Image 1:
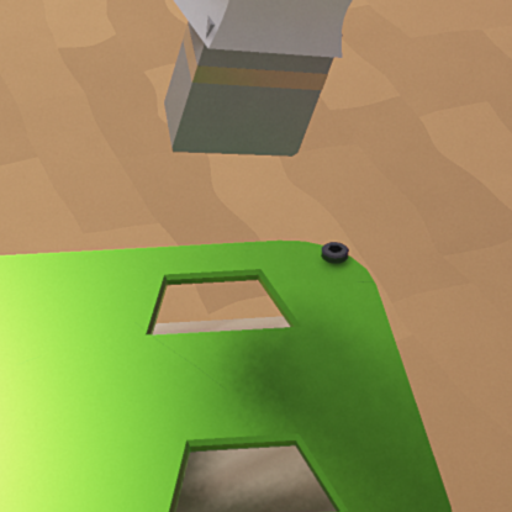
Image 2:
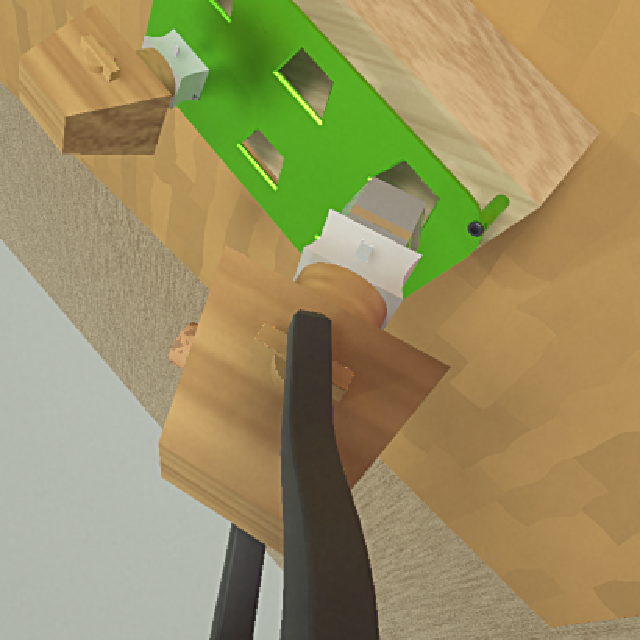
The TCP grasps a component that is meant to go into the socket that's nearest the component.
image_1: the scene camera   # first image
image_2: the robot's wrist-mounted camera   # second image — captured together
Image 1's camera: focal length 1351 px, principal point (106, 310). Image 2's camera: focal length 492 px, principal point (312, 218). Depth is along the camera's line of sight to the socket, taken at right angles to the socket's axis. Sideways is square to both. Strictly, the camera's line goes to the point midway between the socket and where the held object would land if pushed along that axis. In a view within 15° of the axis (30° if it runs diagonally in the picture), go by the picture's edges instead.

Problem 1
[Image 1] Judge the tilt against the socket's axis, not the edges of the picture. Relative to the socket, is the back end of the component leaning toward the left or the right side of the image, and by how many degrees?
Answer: Toward the right side, 16 degrees
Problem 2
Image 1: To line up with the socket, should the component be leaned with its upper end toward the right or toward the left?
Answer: Its upper end should be leaned toward the left.
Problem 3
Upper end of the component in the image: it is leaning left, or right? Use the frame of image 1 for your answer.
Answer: right
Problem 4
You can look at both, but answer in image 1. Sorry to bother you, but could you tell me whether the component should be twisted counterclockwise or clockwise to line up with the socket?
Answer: Clockwise
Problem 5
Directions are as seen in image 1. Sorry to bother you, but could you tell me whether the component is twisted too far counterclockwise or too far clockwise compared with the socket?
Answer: Counterclockwise
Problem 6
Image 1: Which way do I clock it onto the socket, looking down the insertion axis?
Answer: Clockwise
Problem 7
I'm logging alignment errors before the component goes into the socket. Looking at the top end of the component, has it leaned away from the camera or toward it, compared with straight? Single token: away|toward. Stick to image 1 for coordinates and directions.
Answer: away
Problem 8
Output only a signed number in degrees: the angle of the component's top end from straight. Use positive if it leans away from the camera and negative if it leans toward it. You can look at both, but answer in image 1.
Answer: 2
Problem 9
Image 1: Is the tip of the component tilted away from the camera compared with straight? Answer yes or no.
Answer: no
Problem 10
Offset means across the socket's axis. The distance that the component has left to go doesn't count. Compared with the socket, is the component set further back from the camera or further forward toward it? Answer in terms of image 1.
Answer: Further back
